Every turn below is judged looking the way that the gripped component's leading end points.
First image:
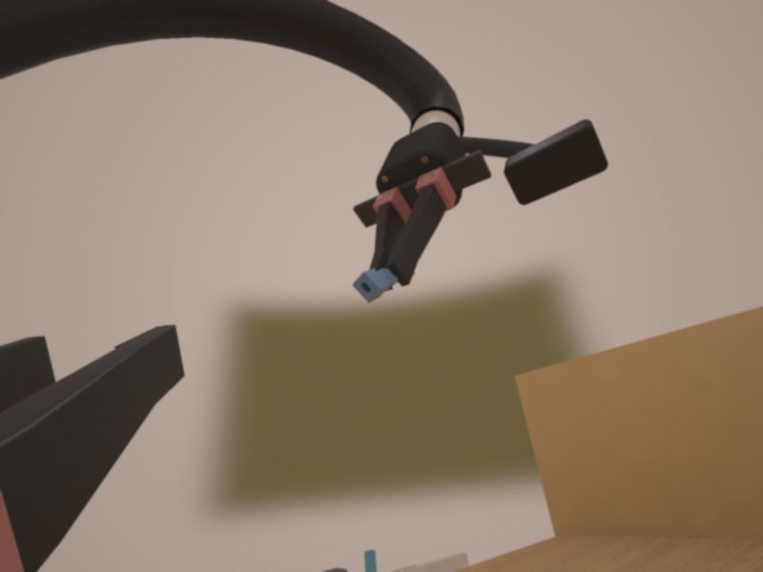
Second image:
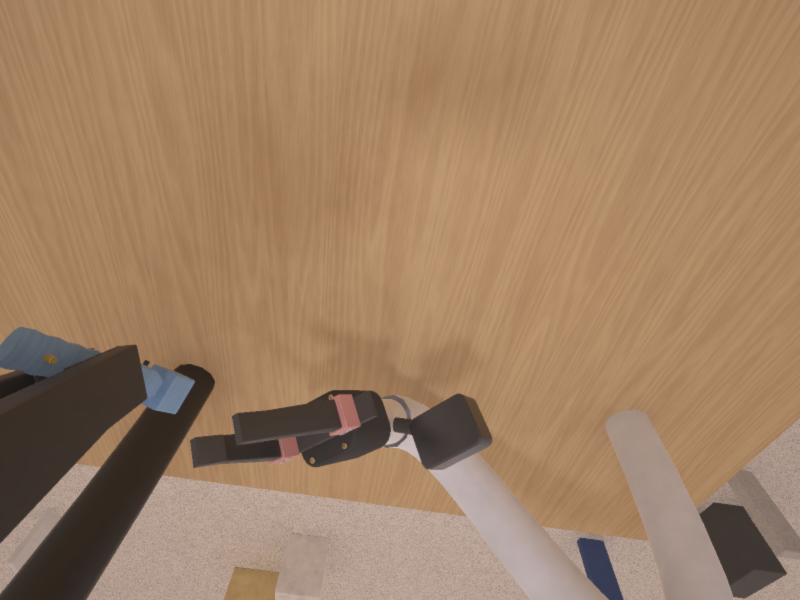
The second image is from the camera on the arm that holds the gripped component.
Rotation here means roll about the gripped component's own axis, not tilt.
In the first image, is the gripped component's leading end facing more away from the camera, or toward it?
Toward

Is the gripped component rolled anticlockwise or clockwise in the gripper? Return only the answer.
Clockwise

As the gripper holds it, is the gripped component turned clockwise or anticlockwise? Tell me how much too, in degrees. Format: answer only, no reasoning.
Clockwise, 27°
